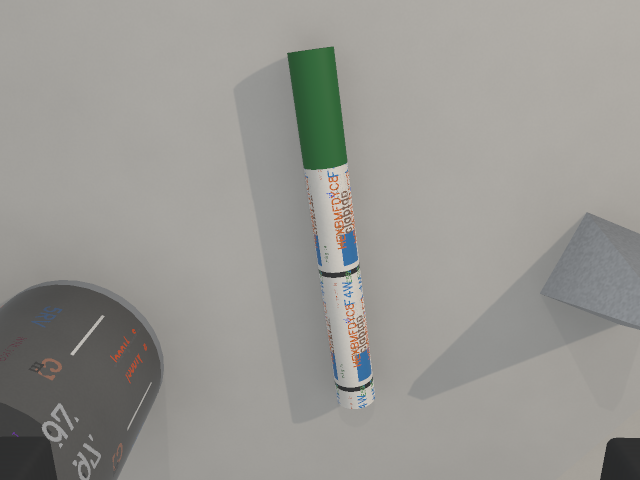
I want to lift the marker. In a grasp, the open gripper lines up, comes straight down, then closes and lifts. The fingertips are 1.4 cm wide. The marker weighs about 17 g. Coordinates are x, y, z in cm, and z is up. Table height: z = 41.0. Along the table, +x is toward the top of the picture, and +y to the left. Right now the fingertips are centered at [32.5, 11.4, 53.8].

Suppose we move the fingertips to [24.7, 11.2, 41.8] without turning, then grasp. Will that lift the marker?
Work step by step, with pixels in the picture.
Open fingertips: [213, 420] and [449, 420]
Their height above the table: 0.8 cm
Way in: clear.
Between the pads: nothing. They close 0.4 cm to the side of it.
Answer: No
